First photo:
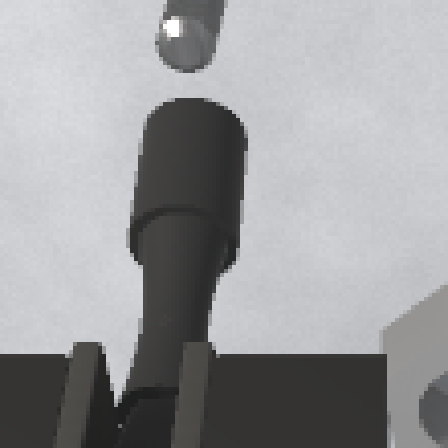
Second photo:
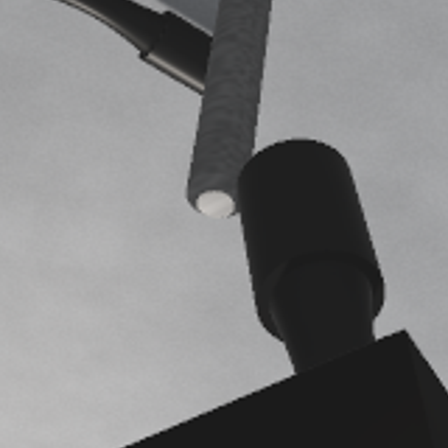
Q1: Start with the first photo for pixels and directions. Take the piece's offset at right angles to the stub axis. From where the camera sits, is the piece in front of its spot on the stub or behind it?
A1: behind
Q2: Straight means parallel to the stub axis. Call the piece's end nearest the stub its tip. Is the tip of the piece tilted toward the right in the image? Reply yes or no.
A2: no
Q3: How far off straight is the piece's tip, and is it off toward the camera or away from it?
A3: 13°, toward the camera
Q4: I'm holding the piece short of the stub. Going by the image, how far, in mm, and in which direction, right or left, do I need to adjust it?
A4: 3.0 mm, left
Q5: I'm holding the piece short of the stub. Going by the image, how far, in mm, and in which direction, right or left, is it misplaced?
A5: 3.0 mm, right
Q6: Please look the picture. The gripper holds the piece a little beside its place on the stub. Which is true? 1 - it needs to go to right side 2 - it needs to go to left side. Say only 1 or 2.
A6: 2
